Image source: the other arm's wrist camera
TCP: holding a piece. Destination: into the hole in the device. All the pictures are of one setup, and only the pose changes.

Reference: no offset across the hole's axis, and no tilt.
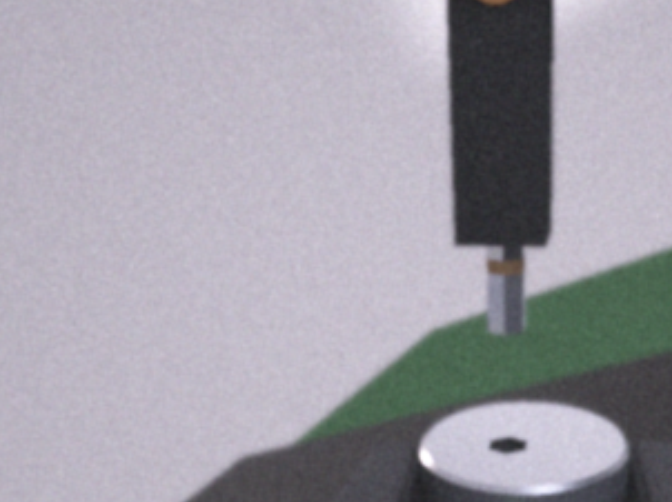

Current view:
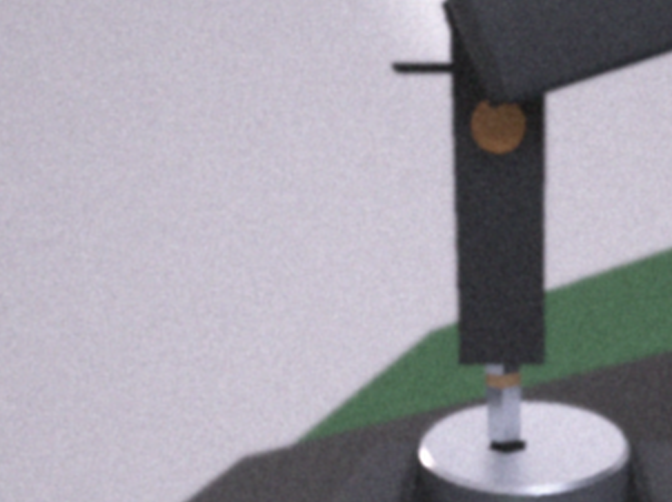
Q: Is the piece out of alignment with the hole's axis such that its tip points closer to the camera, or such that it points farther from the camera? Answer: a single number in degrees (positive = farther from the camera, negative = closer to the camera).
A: -3
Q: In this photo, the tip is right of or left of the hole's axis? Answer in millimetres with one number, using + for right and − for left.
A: -0.5
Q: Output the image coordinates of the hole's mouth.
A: (508, 445)

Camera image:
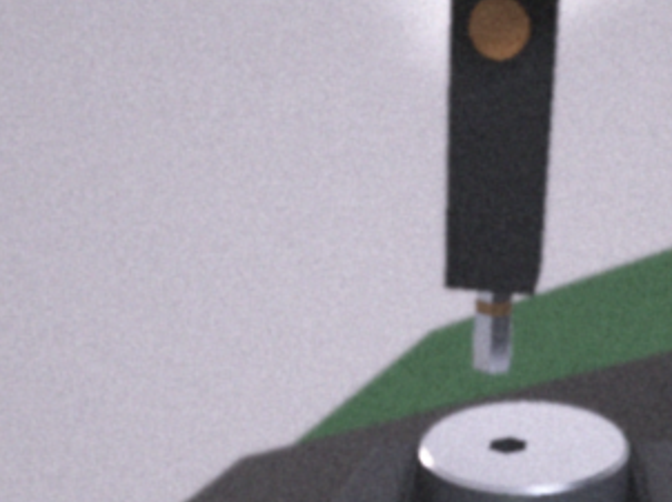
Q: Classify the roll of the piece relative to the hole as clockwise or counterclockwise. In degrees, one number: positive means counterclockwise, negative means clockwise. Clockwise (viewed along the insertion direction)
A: 0
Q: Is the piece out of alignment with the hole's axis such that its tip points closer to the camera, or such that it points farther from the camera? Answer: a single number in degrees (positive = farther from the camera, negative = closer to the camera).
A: 3
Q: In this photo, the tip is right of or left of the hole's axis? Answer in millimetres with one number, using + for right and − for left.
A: -2.0
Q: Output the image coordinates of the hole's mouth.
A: (508, 445)

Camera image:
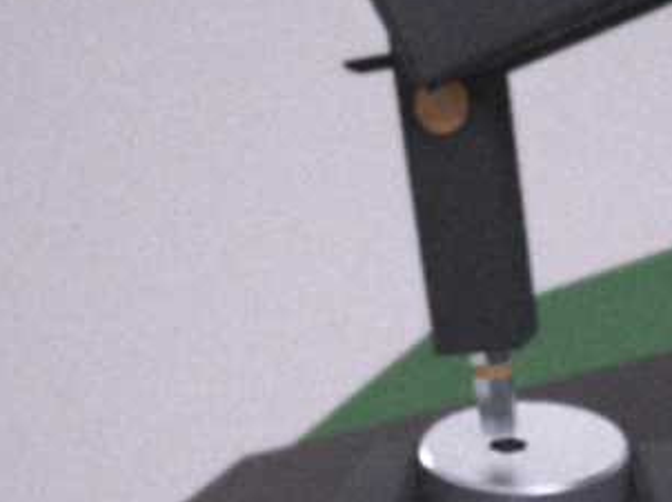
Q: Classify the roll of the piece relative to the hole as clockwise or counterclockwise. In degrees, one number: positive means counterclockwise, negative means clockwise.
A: -6
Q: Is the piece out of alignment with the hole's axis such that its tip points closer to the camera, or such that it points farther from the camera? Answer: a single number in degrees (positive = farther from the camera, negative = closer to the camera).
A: -7
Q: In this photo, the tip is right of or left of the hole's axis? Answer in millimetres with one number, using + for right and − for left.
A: -0.9
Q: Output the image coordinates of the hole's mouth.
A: (508, 445)

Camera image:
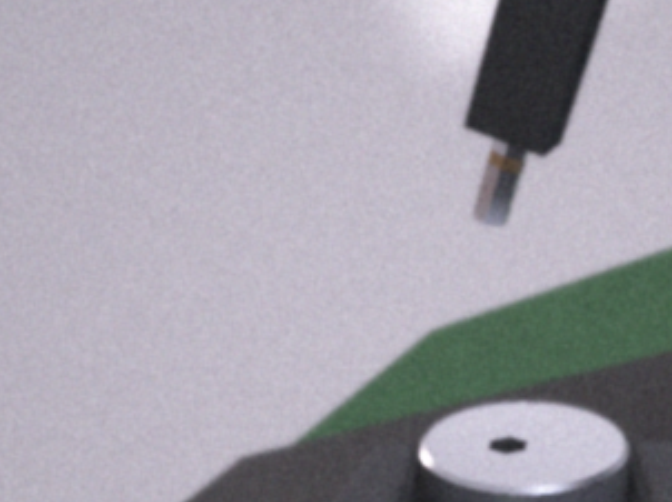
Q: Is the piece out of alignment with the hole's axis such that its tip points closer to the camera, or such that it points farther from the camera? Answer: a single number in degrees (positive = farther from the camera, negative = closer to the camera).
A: 10
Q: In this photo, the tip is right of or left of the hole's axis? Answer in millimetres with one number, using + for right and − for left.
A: -2.1
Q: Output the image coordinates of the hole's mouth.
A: (508, 445)

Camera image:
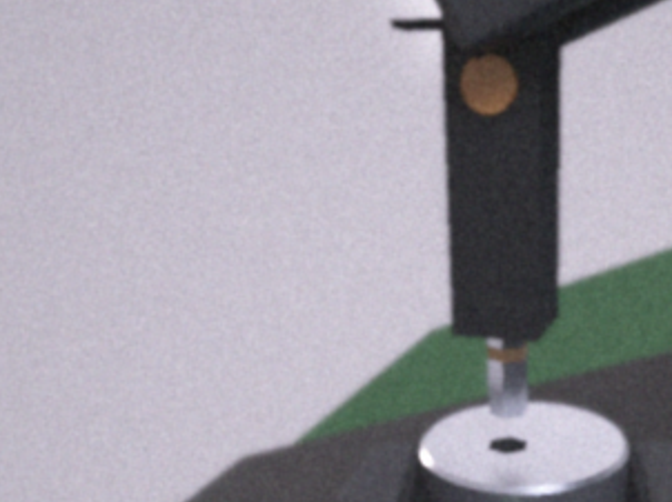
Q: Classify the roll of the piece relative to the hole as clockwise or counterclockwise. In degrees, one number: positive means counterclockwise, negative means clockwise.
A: -9
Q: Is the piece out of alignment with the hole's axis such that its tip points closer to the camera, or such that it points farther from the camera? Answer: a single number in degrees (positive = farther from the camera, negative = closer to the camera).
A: 0
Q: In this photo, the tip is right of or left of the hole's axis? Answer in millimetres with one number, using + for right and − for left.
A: 0.1
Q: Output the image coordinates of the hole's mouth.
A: (508, 445)
